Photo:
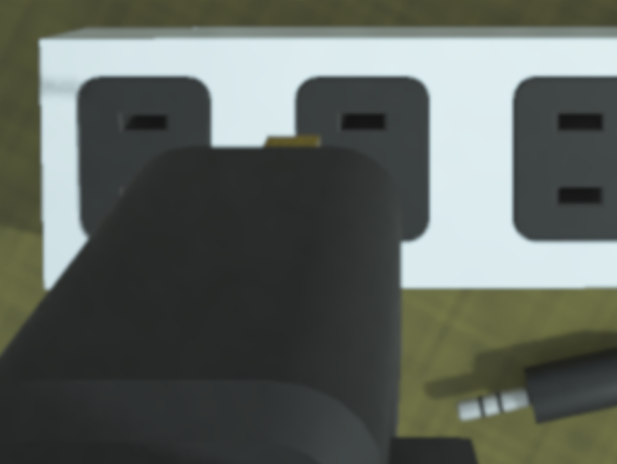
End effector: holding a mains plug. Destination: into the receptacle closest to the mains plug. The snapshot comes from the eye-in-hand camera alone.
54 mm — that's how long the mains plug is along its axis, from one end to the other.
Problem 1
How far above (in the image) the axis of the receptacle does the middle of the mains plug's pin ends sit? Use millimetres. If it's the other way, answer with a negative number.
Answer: 7
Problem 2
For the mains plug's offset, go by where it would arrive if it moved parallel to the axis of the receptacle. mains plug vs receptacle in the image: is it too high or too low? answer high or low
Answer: high
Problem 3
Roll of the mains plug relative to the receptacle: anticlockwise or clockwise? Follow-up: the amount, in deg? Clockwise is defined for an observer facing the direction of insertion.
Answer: 0.0°
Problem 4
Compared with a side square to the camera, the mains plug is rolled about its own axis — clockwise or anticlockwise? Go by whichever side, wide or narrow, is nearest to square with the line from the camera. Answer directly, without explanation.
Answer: Anticlockwise
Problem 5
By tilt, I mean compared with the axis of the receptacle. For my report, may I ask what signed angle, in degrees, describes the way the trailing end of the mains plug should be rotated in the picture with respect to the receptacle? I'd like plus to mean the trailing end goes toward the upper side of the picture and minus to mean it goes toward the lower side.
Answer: +10.6°
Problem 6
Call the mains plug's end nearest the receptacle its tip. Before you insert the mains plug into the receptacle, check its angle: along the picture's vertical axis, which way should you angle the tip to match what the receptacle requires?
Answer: Down
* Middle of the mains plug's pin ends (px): (295, 188)
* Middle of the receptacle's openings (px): (362, 159)
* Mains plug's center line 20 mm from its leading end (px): (264, 282)
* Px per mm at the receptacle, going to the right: 5.9
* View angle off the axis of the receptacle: 15.0°
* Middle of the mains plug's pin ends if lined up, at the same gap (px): (339, 240)
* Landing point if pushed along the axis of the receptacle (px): (331, 121)
